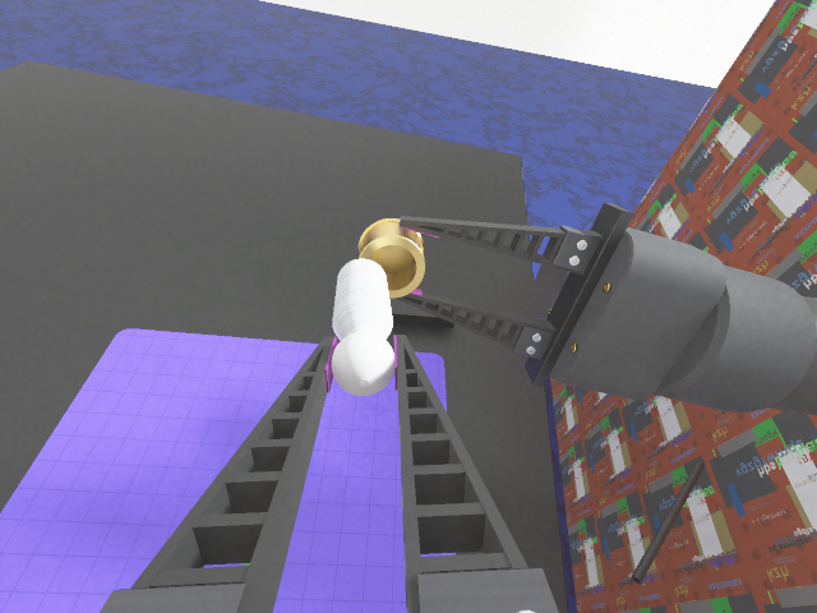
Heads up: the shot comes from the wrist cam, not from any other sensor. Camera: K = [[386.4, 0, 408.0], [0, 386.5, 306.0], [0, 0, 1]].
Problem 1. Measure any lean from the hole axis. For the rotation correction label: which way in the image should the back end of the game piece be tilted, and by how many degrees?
Left, 3°
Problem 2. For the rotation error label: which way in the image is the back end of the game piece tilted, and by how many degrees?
Right, 3°
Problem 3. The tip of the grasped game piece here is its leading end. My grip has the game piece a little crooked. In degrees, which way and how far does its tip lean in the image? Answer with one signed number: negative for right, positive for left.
3°
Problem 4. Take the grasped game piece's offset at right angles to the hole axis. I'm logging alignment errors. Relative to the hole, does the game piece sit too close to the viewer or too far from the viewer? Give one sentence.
It sits too far from the viewer.
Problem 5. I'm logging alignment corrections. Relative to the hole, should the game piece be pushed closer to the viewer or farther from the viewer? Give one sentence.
It should be pushed closer to the viewer.
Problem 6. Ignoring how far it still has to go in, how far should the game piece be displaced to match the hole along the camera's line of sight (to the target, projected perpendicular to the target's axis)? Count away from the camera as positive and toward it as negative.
-2 mm
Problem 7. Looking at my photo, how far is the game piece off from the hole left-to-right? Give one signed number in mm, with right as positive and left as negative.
-13 mm
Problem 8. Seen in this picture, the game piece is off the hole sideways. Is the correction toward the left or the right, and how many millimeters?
Toward the right, 13 mm
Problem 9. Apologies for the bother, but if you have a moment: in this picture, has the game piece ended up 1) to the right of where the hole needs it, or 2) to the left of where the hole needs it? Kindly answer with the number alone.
2
